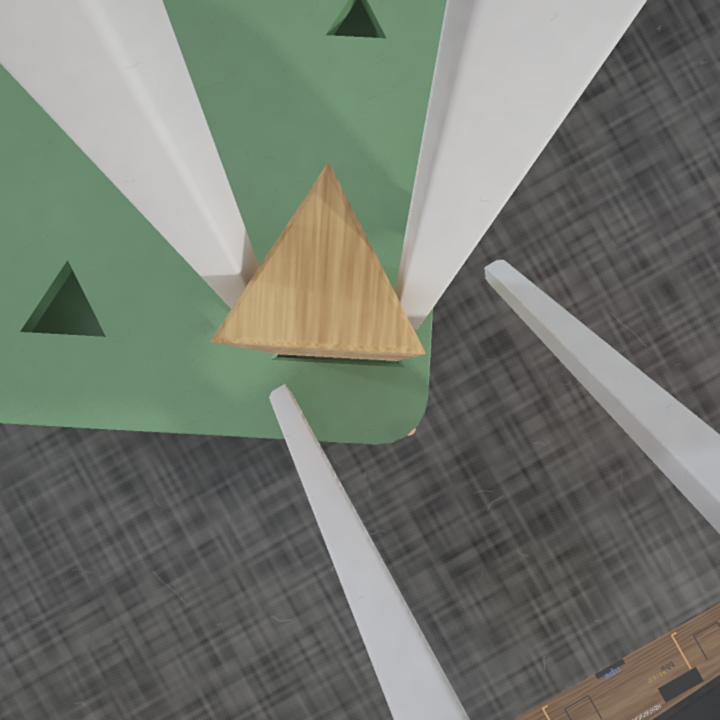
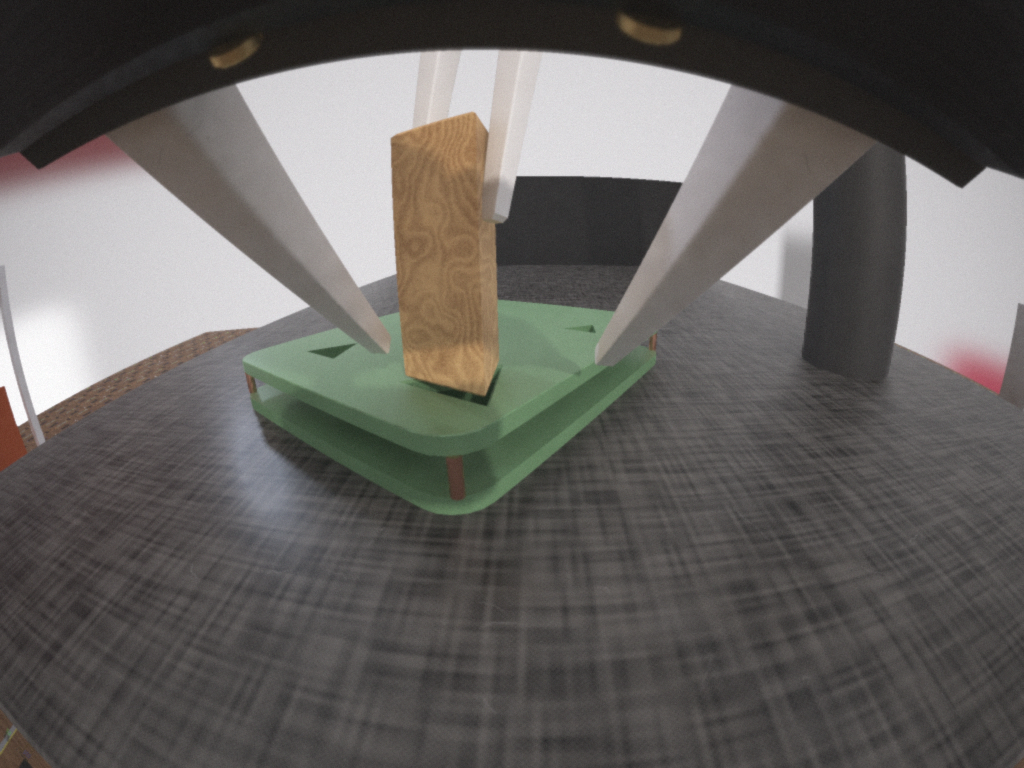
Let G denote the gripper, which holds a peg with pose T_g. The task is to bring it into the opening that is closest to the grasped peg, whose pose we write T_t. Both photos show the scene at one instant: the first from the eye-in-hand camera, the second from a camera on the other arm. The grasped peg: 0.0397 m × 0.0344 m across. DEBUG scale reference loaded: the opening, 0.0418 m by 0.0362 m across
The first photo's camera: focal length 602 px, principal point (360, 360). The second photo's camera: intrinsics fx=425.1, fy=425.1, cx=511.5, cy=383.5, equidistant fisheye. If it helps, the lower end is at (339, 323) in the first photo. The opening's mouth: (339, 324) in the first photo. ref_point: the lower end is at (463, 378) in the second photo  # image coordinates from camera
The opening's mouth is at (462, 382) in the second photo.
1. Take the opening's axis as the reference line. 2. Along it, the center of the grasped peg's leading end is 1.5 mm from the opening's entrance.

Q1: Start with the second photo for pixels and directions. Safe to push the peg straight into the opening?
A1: Yes. It's lined up and straight, so slide it straight in.
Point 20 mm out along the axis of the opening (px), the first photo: (337, 320)
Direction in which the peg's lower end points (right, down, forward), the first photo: [0.00, 0.02, 1.00]
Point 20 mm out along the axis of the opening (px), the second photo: (459, 330)
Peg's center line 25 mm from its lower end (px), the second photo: (459, 313)
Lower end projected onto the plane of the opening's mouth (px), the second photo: (463, 382)
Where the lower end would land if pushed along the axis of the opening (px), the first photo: (339, 323)
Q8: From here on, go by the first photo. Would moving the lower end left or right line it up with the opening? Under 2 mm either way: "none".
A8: none
